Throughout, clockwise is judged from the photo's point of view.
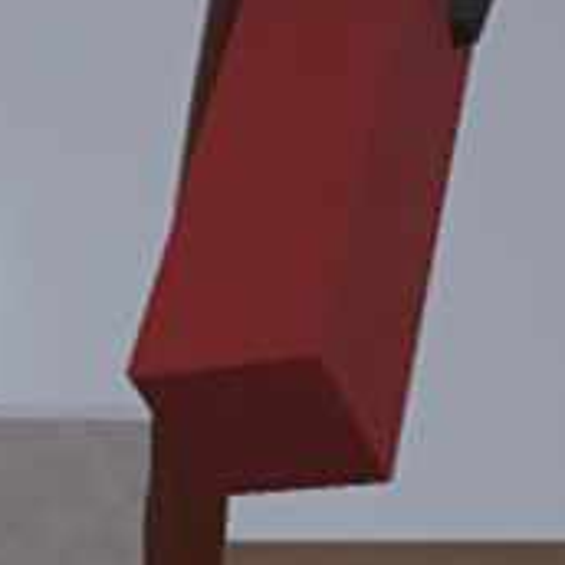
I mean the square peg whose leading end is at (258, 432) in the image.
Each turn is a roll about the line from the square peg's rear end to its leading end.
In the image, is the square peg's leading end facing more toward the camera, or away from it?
Toward
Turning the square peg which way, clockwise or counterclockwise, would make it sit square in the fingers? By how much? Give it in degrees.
Clockwise, 10°
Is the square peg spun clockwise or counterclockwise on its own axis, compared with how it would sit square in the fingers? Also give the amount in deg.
Counterclockwise, 10°
